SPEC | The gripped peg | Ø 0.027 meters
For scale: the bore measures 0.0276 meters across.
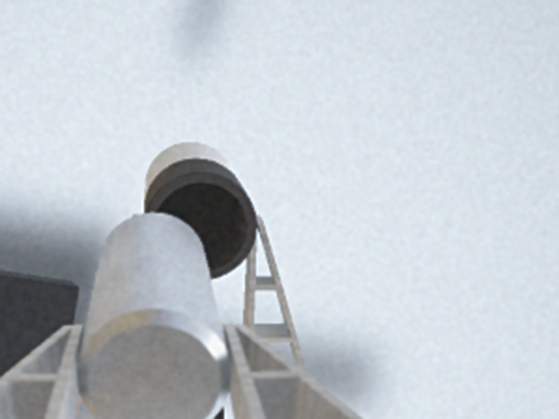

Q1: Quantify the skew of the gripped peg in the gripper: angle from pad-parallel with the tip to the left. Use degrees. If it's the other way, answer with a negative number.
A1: 0.0

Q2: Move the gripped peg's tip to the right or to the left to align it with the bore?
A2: right

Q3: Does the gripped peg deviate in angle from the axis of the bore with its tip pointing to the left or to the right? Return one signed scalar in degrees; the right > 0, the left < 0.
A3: 0.0
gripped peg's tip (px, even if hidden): [152, 260]
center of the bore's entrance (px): [200, 228]
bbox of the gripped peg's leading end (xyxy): [108, 218, 196, 301]
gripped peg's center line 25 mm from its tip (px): [153, 299]
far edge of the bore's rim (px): [205, 271]
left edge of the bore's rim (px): [154, 234]
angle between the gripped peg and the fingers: 0.0°
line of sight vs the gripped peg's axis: 20.0°
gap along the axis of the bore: 0.0235 m
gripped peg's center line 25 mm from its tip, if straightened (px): [153, 299]
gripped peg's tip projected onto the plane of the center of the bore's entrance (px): [152, 233]
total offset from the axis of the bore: 0.0143 m
